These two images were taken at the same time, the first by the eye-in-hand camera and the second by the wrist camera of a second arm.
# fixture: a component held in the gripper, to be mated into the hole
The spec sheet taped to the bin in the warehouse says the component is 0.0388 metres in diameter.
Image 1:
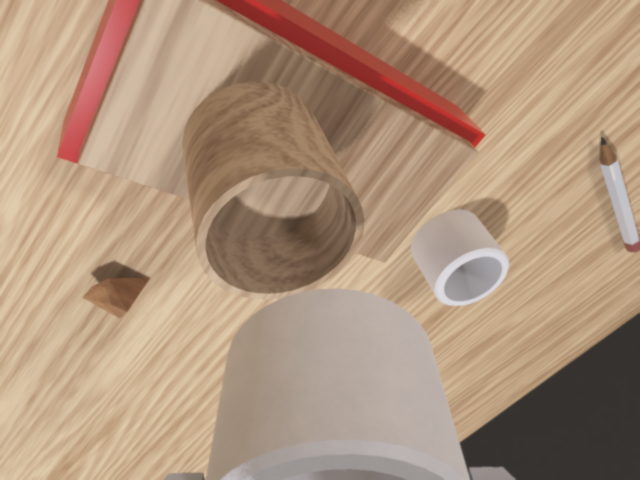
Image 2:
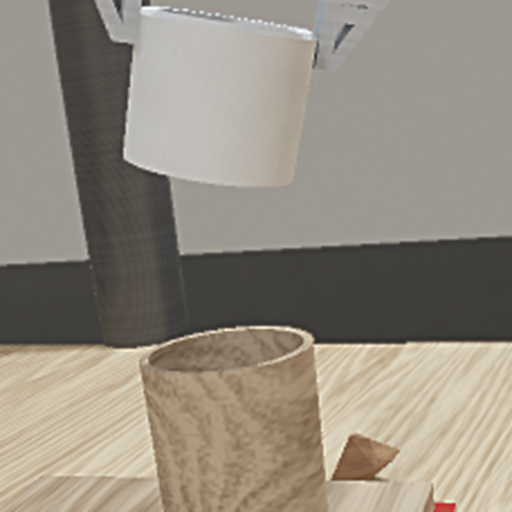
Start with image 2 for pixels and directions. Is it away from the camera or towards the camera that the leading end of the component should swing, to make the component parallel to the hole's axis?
Towards
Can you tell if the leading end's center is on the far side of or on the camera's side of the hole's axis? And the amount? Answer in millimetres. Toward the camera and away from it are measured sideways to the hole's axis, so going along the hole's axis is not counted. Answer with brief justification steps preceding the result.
Image 2: leading end at (208, 166), hole at (225, 348)
Image 1: leading end at (330, 369), hole at (283, 240)
Let g be the gap along the axis, d the offset away from image 2's camera, and s the offset to the right in image 2
s ≈ 1.4 mm
In image 2 it looks 41.4 mm out along the axis: 0.97 g + 0.24 d = 41.4
In image 1 it looks 25.9 mm out along the axis: 0.68 g + 0.67 d - 0.28 s = 25.9
Solving: g = 44.0 mm, d = -5.4 mm
So: Camera's side, 5.4 mm
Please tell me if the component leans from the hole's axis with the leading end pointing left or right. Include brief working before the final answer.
Leading end at (208, 166)
30 mm back along its center line: (227, 22)
If it were straight, that would be at (190, 22)
The difference has a component of 37.0 px right
At about 4.68 px/mm, that's 37.0 / 4.68 = 7.9 mm
Its back end leans asin(7.9 / 30) = 15° that way, so its leading end points left
So: Left
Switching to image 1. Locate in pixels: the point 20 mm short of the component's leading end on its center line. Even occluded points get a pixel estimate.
(335, 465)
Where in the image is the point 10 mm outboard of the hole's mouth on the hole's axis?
(292, 267)
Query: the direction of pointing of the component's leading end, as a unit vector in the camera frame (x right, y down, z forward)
[-0.02, -0.54, 0.84]
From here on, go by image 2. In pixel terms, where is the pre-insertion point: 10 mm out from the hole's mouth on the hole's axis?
(220, 309)
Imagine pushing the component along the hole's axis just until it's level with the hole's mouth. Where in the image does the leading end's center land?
(231, 353)
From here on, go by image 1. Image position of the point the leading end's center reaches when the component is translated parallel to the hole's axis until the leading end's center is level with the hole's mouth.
(281, 223)
